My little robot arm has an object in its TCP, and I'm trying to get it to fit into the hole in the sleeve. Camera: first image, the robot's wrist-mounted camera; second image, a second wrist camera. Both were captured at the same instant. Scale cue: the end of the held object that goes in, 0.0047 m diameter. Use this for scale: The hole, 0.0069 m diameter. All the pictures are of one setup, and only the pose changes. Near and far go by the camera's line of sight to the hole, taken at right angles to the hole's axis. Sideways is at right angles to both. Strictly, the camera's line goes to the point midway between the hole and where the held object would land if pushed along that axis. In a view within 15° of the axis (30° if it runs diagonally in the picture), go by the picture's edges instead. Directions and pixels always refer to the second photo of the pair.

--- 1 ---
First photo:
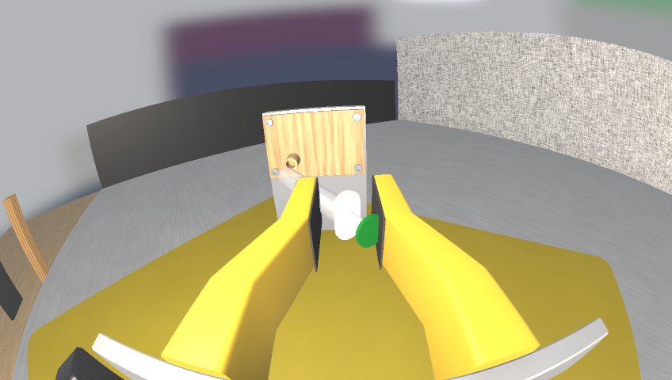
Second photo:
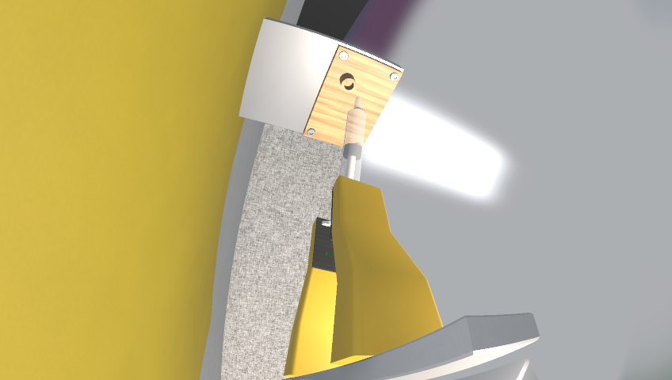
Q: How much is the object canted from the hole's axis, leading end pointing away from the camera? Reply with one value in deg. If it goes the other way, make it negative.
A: -27

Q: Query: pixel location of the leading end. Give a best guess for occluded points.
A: (358, 98)

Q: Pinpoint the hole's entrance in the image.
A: (349, 85)

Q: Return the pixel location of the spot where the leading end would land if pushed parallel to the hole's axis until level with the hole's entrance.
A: (353, 85)

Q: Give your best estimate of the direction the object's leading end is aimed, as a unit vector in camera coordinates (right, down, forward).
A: [0.13, -0.96, 0.25]

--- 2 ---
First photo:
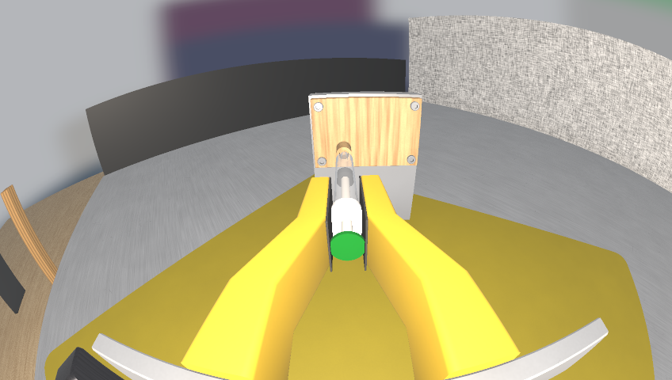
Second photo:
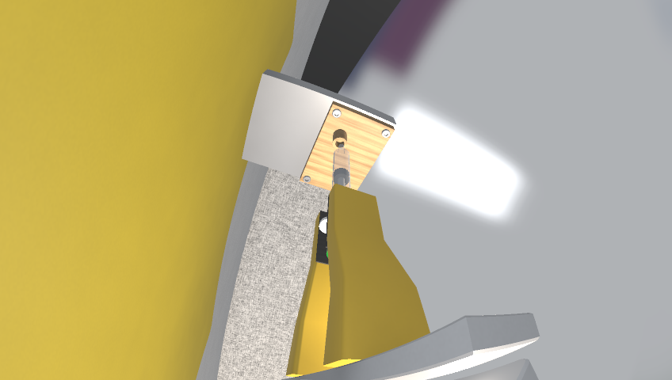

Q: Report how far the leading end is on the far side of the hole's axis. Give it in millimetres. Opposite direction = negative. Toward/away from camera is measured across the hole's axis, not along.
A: 0.6

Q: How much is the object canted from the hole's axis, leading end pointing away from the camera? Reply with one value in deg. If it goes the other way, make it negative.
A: 0

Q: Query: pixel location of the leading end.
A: (341, 146)

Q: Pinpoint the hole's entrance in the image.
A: (339, 143)

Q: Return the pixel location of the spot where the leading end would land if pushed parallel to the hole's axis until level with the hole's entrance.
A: (341, 144)

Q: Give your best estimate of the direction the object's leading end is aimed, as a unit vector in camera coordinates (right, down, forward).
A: [0.02, -0.66, 0.75]

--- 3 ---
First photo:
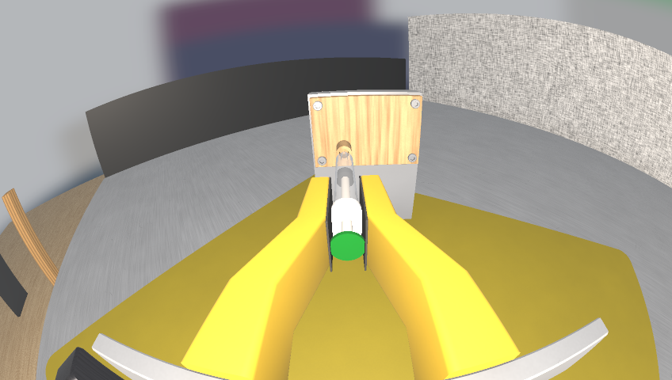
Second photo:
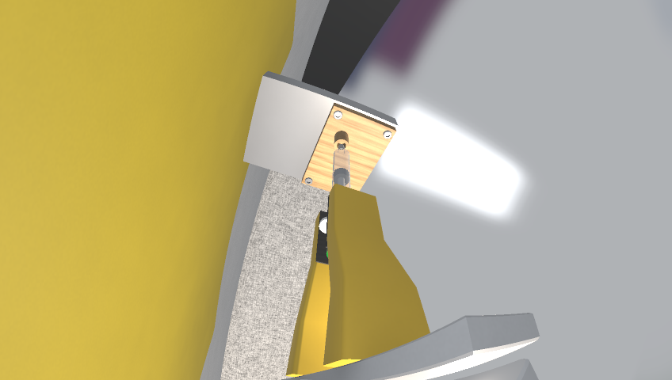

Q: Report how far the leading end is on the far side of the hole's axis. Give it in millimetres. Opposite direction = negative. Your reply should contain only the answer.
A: 0.0

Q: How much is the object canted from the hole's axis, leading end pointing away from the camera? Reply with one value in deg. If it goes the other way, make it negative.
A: 0

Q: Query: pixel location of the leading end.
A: (341, 146)

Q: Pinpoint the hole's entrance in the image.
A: (341, 145)

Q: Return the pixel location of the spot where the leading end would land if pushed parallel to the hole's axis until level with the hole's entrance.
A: (341, 145)

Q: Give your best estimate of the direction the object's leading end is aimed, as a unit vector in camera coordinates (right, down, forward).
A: [0.02, -0.66, 0.75]

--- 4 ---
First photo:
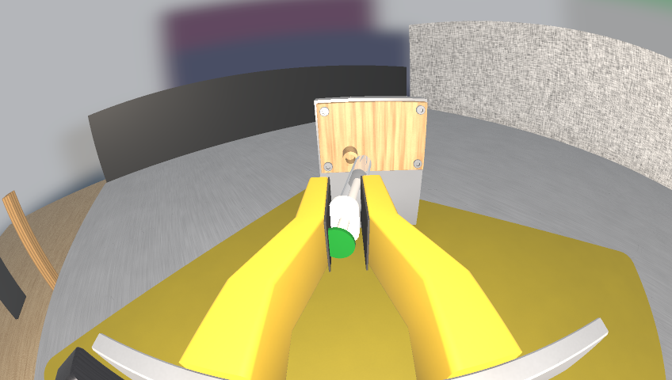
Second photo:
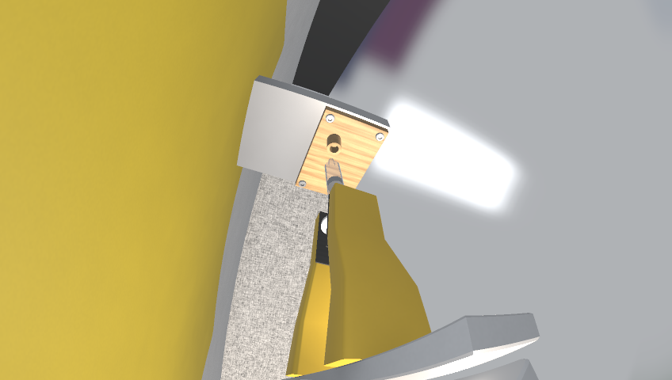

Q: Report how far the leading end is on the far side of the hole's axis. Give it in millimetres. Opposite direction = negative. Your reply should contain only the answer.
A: 9.5

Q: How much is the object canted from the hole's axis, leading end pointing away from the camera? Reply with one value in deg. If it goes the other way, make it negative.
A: 10

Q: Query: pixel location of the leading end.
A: (331, 160)

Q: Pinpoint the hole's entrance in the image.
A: (334, 149)

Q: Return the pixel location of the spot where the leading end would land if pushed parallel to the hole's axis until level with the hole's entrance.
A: (331, 159)

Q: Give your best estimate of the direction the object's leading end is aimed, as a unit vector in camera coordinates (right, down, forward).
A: [-0.09, -0.53, 0.84]
